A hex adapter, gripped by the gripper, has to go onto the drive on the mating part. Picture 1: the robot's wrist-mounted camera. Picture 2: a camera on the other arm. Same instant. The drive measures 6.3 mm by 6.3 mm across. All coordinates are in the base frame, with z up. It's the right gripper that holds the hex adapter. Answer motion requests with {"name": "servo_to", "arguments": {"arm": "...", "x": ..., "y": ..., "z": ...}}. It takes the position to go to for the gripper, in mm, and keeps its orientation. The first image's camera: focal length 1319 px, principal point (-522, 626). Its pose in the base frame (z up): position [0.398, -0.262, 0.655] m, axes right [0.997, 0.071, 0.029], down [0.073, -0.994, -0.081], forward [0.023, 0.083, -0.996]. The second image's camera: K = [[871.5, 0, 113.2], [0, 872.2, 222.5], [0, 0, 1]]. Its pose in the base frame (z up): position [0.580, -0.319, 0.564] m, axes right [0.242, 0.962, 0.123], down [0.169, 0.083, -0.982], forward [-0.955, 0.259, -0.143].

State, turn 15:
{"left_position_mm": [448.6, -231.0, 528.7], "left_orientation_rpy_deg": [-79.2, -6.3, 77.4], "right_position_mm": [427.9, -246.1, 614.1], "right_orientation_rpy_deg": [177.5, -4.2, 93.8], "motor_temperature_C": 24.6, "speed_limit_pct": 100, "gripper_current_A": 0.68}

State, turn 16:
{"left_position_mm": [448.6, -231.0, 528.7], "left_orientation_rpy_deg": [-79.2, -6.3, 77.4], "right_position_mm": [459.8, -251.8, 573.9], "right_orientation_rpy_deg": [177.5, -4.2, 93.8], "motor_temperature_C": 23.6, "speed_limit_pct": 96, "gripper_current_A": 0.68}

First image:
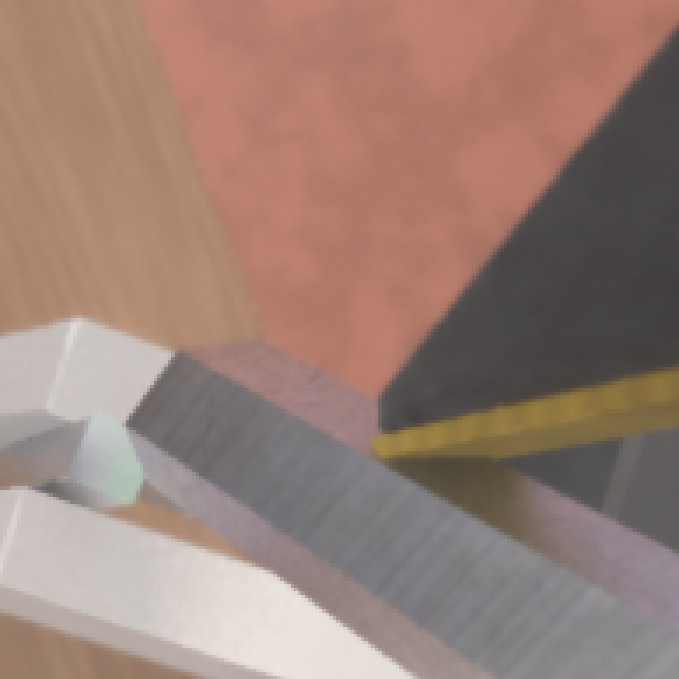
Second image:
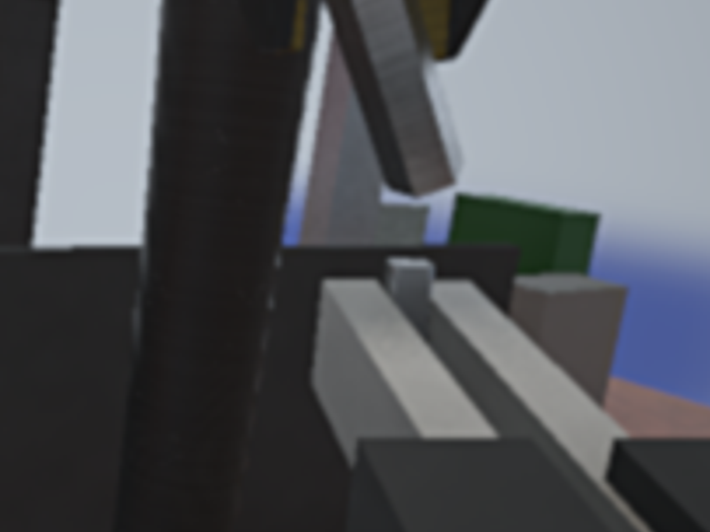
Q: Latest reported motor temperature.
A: 23.6 C

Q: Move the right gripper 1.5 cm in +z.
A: {"name": "servo_to", "arguments": {"arm": "right", "x": 459.8, "y": -251.8, "z": 588.9}}

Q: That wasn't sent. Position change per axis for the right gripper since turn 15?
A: [31.9, -5.7, -40.2]

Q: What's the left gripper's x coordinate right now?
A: 448.6

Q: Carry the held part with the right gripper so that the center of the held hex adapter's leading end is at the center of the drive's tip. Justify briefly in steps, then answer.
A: Now at [459.8, -251.8, 573.9]
Move by [0.7, -0.7, -14.2]
x: 459.8 + 0.7 = 460.5
y: -251.8 - 0.7 = -252.5
z: 573.9 - 14.2 = 559.7
=> {"name": "servo_to", "arguments": {"arm": "right", "x": 460.5, "y": -252.5, "z": 559.7}}
